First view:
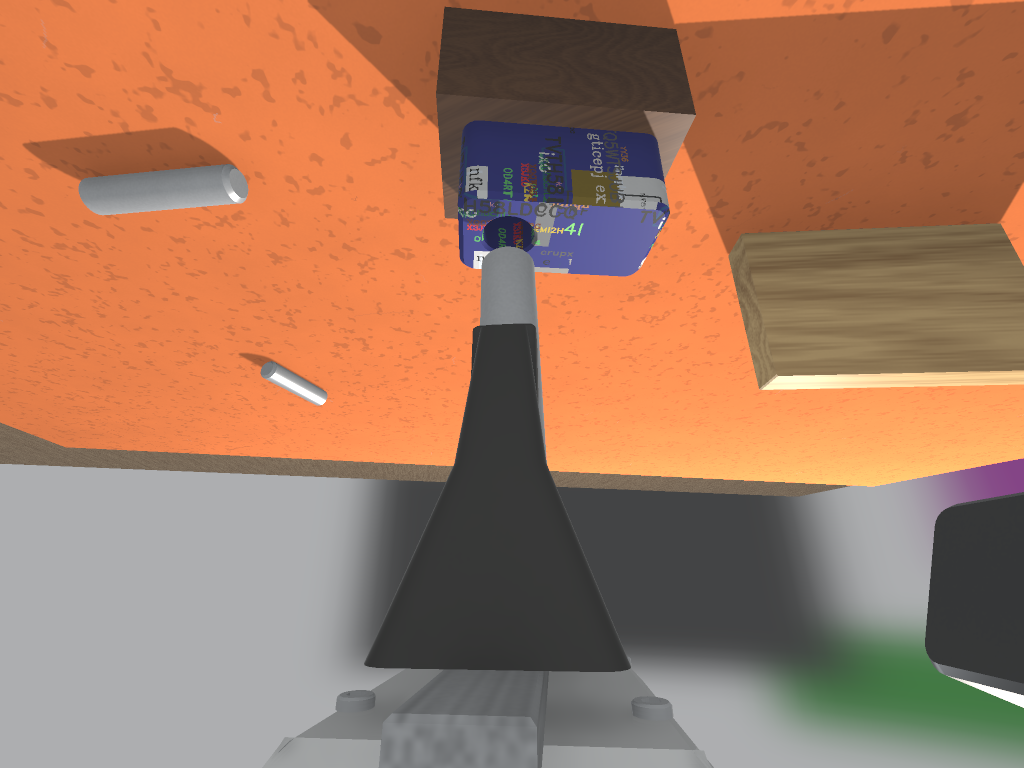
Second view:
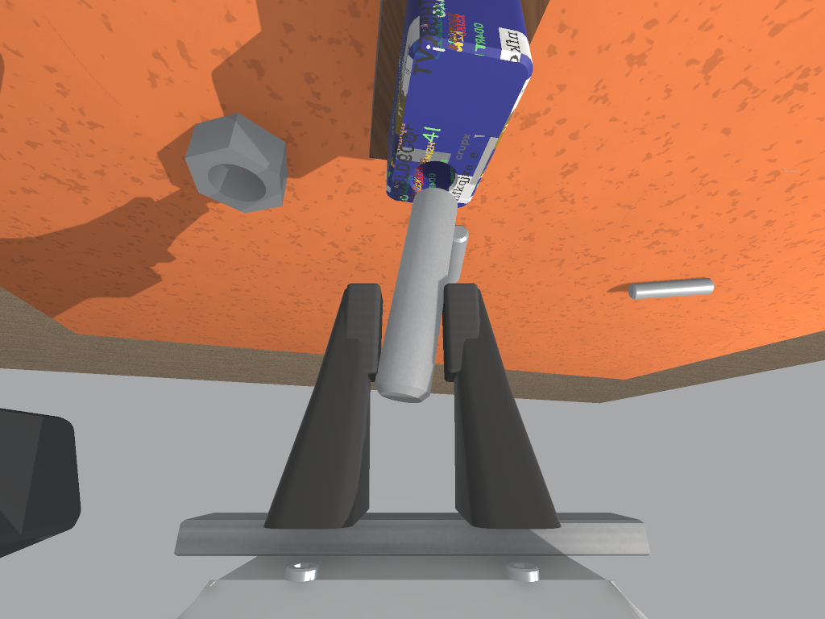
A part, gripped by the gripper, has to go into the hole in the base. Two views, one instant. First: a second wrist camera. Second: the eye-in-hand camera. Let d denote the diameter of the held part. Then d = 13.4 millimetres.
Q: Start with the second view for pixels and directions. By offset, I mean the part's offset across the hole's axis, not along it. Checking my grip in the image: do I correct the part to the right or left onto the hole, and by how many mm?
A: Left, 0.7 mm

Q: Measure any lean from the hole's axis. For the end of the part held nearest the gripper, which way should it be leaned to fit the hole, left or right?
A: right

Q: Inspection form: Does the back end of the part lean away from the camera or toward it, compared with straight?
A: The back end leans 3° toward the camera.

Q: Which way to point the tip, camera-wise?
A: Toward the camera.

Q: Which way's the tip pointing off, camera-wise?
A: Away from the camera.
